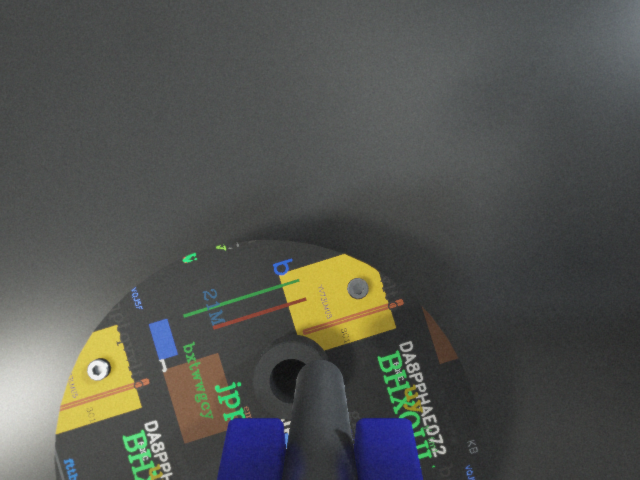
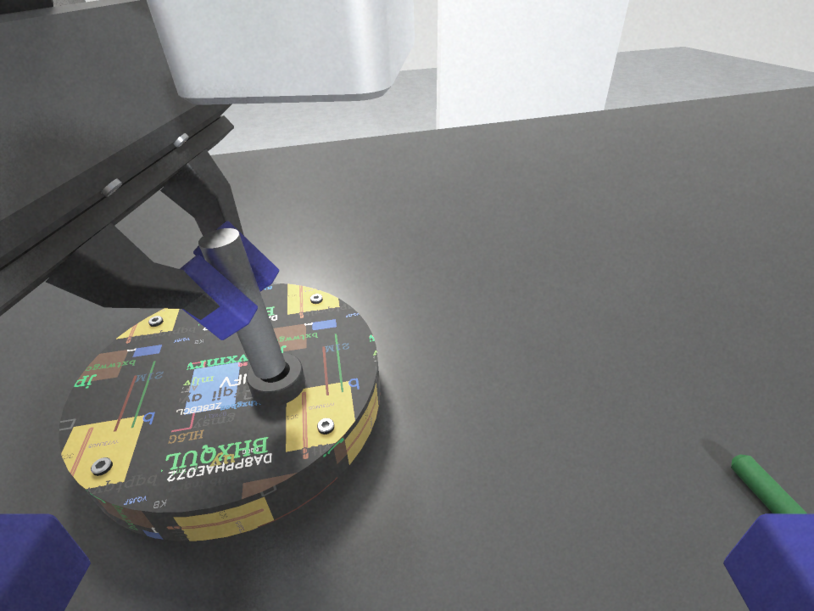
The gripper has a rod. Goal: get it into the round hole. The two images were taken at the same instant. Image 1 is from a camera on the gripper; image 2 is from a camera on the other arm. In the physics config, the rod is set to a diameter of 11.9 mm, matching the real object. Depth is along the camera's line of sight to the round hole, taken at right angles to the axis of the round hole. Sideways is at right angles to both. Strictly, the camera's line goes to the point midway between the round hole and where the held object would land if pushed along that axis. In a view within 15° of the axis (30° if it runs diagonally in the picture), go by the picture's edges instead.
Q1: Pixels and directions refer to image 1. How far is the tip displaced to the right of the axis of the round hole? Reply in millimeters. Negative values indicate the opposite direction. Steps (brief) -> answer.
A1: Tip at [320, 383], round hole at [291, 381]
Gap along the axis ≈ 10.9 mm
Pushed straight in, it lands at [320, 369]
Its miss has a component of 26.9 px to the right
Scale that way ≈ 3.57 px/mm
Offset = 26.9 / 3.57 = 7.5 mm
Final answer: +7.5
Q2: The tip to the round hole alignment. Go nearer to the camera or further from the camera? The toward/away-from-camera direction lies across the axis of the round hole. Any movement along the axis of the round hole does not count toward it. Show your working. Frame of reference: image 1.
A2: Image 1: tip at [320, 383], round hole at [291, 381]
Image 2: tip at [269, 367], round hole at [274, 371]
Let g be the gap along the axis, d the offset away from image 1's camera, and s the offset to the right in image 1
s ≈ 7.5 mm
In image 1 it looks -1.1 mm out along the axis: 0.33 g + 0.94 d - 0.09 s = -1.1
In image 2 it looks 2.0 mm out along the axis: 0.73 g + 0.42 d - 0.54 s = 2.0
Solving: g = 10.7 mm, d = -4.2 mm
Final answer: Further
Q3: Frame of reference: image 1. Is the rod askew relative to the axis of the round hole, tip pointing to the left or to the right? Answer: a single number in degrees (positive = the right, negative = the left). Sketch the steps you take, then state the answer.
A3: Tip at [320, 383]
30 mm back along its center line: [320, 454]
If it were straight, that would be at [318, 443]
The difference has a component of 2.8 px to the right
At about 5.77 px/mm, that's 2.8 / 5.77 = 0.5 mm
Its tail end leans asin(0.5 / 30) = 1° that way, so its tip points to the left
Final answer: -1
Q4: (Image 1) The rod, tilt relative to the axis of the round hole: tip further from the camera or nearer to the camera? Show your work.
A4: If it were straight, the rod would be seen about 19° from end-on
It's seen about 23° from end-on
Its tail end leans 23 - 19 = 4° further from the camera, so its tip points nearer to the camera
Final answer: Nearer
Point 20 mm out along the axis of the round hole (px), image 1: [284, 411]
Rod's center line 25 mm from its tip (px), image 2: [249, 315]
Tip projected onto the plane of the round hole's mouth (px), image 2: [275, 386]
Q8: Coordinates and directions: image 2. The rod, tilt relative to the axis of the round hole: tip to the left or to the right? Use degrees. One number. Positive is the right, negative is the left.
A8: +3
